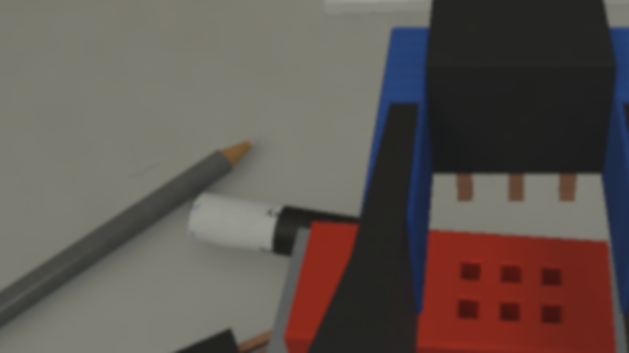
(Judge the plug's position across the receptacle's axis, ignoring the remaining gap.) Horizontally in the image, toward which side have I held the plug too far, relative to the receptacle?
The left.
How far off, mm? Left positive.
1.7 mm
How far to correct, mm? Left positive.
-1.7 mm
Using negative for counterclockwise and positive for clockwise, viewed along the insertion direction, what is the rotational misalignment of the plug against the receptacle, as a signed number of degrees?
-2°
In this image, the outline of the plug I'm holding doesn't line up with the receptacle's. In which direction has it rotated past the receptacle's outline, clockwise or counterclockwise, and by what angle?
Counterclockwise, 2°.
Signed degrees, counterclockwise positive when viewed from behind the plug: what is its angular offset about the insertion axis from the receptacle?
+2
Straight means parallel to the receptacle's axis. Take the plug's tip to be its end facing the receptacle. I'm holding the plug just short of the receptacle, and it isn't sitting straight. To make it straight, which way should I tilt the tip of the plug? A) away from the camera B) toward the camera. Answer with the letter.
A
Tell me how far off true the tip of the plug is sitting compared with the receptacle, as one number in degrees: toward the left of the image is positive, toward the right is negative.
-3°
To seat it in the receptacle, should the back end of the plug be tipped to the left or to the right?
right
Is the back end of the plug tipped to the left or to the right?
left
